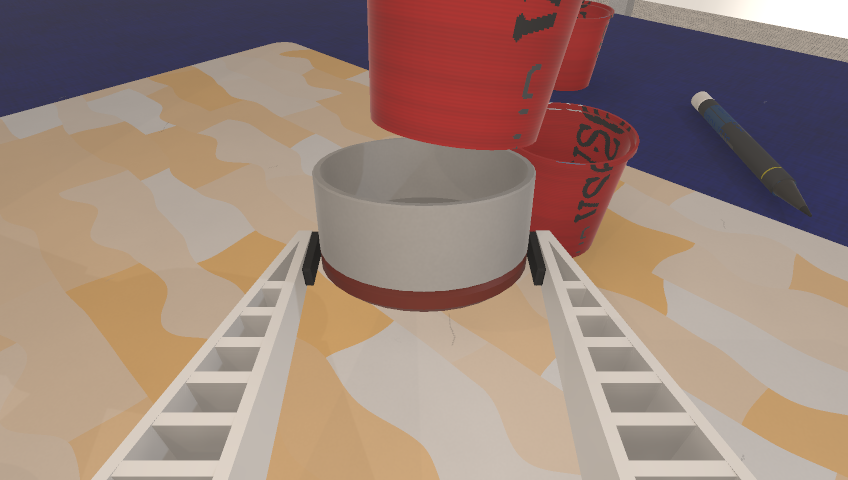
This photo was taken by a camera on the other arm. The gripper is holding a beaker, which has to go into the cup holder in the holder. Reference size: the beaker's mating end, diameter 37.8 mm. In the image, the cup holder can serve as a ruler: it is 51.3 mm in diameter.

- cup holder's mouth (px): (423, 164)
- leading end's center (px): (453, 124)
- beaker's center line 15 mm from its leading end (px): (463, 54)
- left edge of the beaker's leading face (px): (371, 113)
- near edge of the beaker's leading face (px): (455, 147)
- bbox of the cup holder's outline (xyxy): [319, 138, 528, 202]
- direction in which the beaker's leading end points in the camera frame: [-0.12, 0.88, 0.46]
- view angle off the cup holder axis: 72°
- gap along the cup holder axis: 11 mm
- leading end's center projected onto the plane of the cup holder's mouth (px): (452, 172)

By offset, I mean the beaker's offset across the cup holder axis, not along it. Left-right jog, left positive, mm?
7 mm

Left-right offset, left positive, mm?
-7 mm

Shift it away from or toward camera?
Away

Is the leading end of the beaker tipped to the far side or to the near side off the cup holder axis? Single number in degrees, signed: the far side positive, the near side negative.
1

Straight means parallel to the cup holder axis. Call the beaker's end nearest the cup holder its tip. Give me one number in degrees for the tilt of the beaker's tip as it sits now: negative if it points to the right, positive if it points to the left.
+7°
